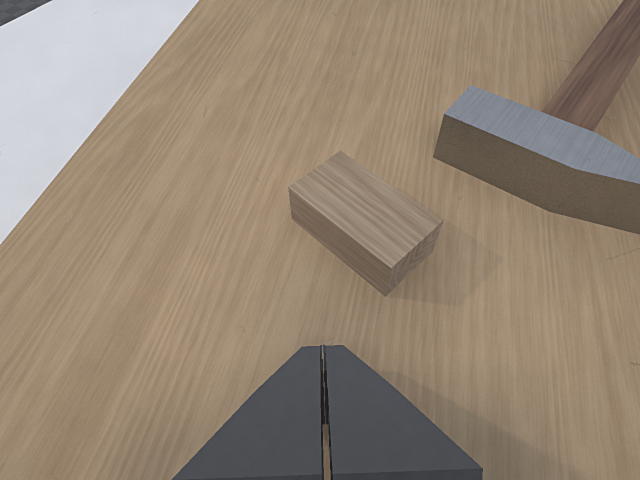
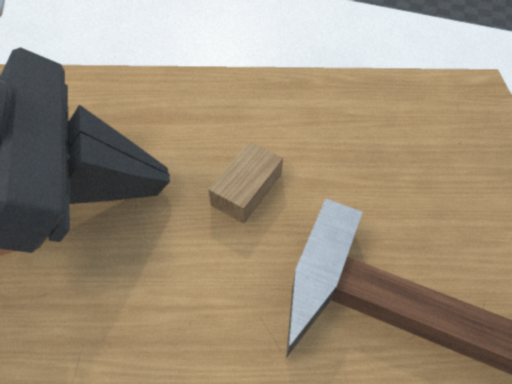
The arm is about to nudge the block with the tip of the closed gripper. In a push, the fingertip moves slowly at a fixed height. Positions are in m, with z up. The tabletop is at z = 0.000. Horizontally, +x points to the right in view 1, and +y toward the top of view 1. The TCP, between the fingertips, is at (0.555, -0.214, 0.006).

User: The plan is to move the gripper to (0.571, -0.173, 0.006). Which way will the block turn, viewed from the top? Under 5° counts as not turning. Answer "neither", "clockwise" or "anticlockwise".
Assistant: anticlockwise

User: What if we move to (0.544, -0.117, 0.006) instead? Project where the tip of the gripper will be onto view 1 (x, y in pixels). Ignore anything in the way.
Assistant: (296, 143)
